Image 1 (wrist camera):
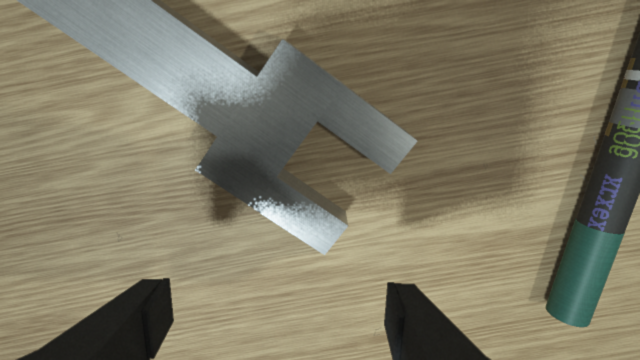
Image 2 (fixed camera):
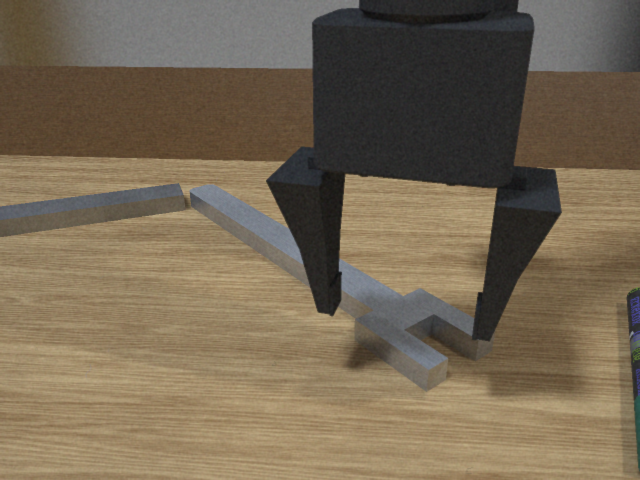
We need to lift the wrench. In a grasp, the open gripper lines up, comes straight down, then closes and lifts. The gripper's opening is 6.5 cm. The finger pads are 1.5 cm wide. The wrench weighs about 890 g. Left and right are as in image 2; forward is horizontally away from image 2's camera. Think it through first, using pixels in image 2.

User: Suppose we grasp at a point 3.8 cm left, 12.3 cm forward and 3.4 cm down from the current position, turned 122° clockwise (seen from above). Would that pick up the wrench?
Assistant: Open fingertips: [285, 272] and [356, 242]
Their height above the table: 0.9 cm
Way in: clear.
The fingers overlap it by 0.6 cm from their tips.
Width at the pads: 2.4 cm
Once gripped, the pads press on it head-on.
Weight: about 890 g
Center of mass: [310, 263], 0.1 cm horizontally from the middle of where it's gripped
The pads can hold that.
Answer: Yes
